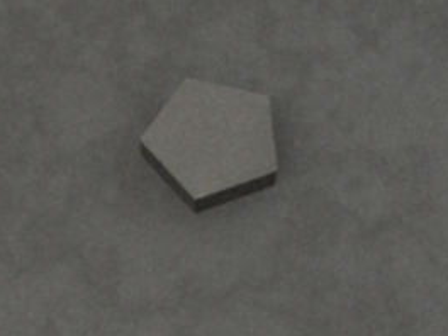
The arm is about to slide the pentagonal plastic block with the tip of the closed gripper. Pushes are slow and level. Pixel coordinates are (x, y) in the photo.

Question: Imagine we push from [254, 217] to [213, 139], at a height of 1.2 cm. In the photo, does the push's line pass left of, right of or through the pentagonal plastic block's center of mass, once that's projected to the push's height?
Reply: Through it

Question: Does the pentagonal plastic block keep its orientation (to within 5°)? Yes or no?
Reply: Yes
